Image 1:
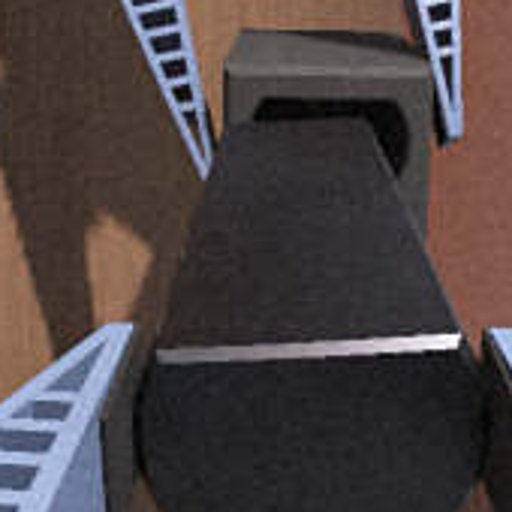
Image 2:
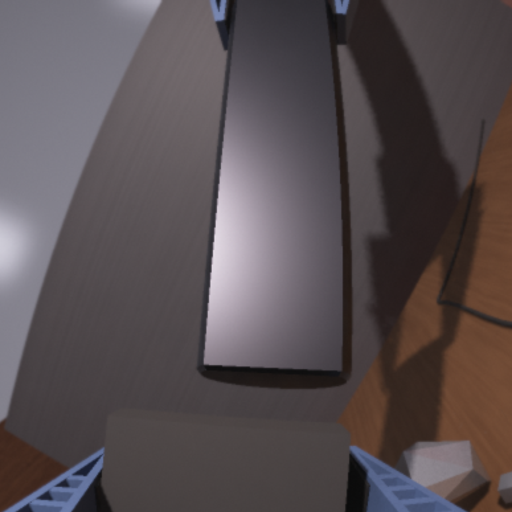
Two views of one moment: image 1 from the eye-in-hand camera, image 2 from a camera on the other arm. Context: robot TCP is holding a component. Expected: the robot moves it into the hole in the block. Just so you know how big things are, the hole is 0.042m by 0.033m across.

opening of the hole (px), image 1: (327, 146)
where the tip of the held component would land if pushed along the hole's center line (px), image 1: (297, 155)
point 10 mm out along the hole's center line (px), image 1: (329, 154)
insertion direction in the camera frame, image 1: [-0.01, -0.20, 0.98]
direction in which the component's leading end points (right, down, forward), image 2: [-0.07, 0.98, -0.19]
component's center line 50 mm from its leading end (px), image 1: (300, 218)
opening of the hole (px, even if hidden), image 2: (239, 421)

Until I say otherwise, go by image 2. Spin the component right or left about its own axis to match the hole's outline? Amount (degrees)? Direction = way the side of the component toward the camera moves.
left, 4°
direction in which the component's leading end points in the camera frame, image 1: [-0.02, -0.19, 0.98]
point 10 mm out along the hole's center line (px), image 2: (242, 384)
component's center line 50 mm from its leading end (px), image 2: (280, 213)

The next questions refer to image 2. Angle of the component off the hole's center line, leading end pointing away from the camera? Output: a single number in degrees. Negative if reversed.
1

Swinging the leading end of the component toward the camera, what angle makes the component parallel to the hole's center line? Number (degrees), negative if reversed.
1
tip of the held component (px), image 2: (273, 379)
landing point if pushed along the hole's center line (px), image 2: (270, 424)
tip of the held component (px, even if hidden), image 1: (297, 166)

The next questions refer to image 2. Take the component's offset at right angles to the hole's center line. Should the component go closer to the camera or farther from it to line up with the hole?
Closer

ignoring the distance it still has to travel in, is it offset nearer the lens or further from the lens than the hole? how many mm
further from the lens, 1.4 mm

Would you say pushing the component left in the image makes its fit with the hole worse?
No

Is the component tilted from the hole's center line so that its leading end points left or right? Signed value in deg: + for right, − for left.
1

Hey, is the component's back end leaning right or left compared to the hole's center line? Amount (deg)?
left, 1°
